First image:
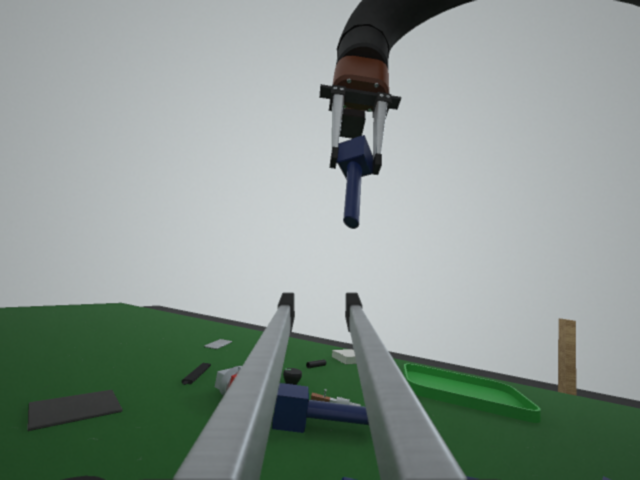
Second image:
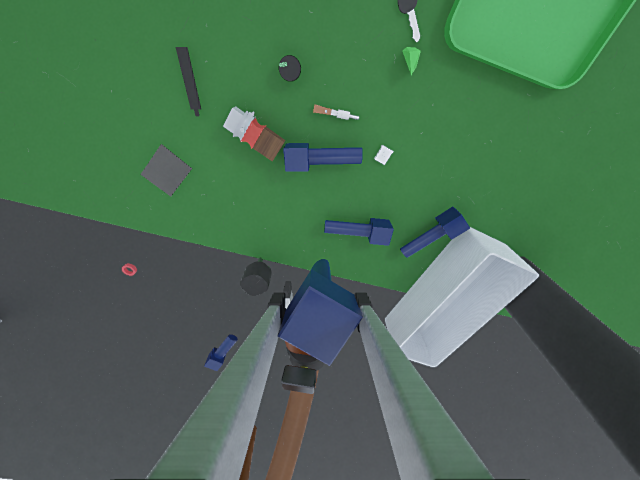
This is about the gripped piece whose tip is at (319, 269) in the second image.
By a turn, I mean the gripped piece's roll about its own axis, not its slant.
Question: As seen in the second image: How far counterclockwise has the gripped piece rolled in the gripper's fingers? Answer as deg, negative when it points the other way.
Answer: -31.6
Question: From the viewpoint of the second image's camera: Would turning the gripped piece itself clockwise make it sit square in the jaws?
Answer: no
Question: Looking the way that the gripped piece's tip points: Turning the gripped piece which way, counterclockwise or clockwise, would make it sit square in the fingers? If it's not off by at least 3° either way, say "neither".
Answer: counterclockwise
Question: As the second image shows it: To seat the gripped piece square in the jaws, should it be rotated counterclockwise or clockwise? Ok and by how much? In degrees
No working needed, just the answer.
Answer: counterclockwise, 31.6°
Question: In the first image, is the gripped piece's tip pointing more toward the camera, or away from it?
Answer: toward
